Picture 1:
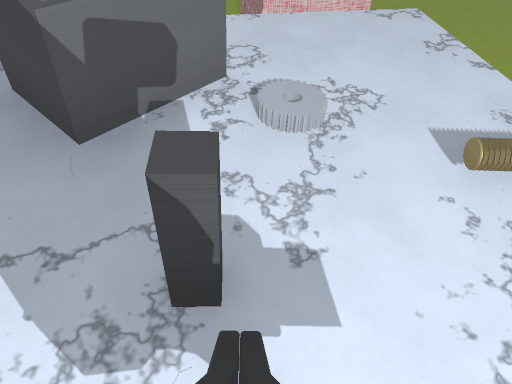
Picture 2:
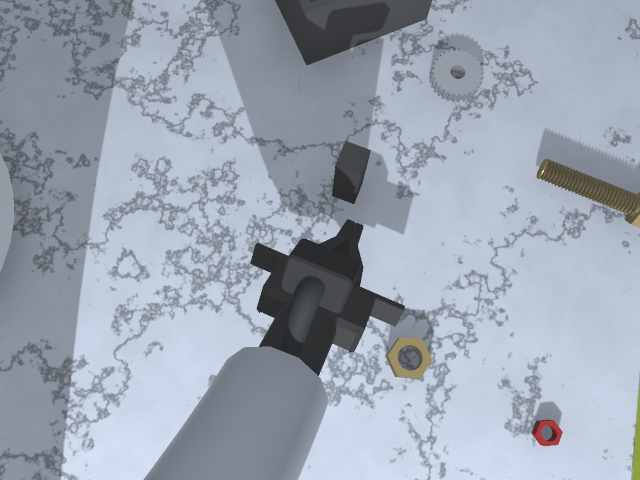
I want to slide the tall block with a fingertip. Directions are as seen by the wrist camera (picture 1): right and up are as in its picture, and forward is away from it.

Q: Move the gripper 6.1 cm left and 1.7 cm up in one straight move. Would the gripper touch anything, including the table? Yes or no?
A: No
